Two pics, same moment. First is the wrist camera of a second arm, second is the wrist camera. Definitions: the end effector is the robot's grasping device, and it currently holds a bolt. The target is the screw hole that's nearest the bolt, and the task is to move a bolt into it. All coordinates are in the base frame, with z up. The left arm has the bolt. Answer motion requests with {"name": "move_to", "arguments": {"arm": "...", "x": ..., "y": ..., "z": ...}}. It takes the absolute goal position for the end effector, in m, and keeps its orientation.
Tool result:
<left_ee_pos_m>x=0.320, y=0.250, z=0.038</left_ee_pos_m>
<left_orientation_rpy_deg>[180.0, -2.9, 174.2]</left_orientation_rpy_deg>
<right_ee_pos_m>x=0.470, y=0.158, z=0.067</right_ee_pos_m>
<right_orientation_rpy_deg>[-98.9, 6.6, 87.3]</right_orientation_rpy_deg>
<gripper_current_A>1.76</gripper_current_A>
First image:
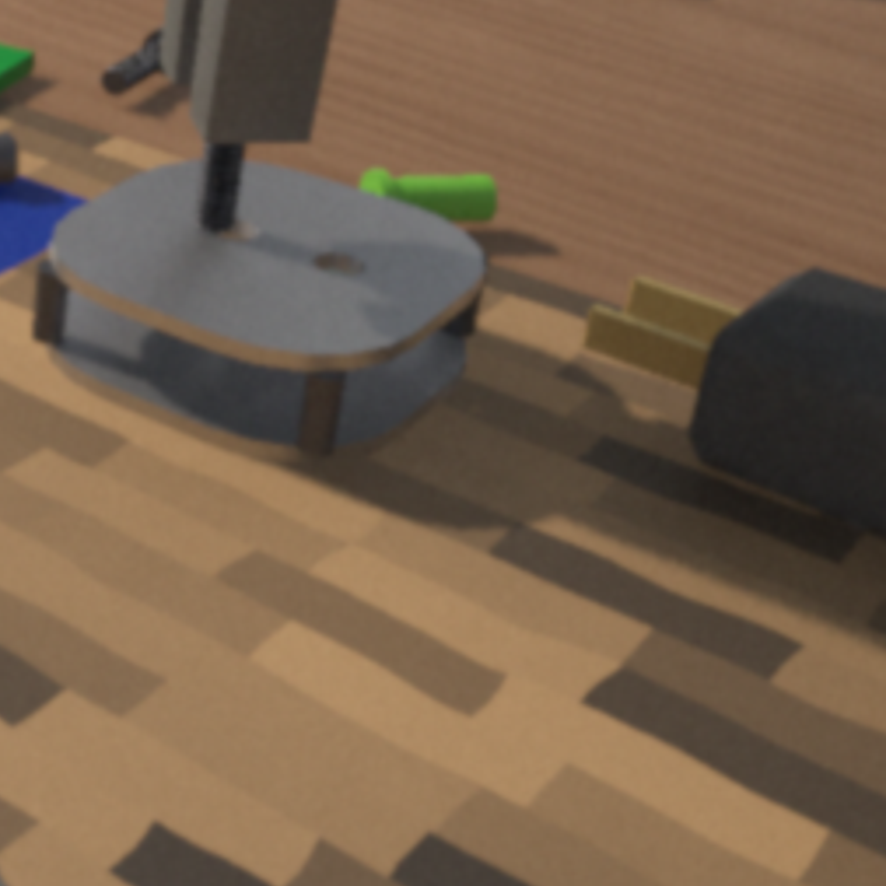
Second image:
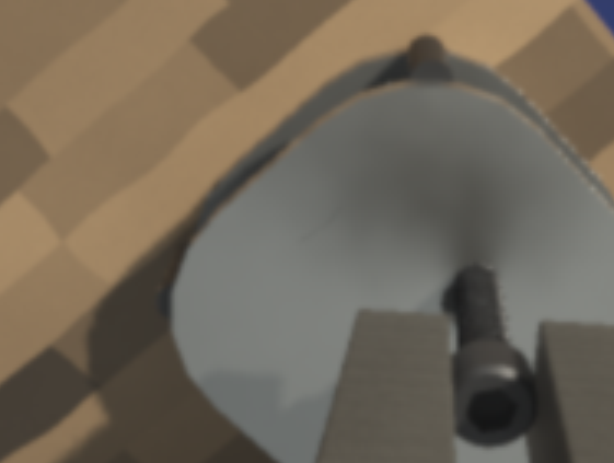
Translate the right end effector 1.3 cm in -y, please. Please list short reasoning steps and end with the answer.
Now at x=0.470, y=0.158, z=0.067
Move by x=0.000, y=-0.013, z=0.000
x: 0.470 + 0.000 = 0.470
y: 0.158 - 0.013 = 0.145
z: 0.067 + 0.000 = 0.067
So: {"name": "move_to", "arguments": {"arm": "right", "x": 0.470, "y": 0.145, "z": 0.067}}
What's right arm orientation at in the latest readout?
[-98.9, 6.6, 87.3]
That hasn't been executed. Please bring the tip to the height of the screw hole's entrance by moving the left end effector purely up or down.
{"name": "move_to", "arguments": {"arm": "left", "x": 0.320, "y": 0.250, "z": 0.038}}
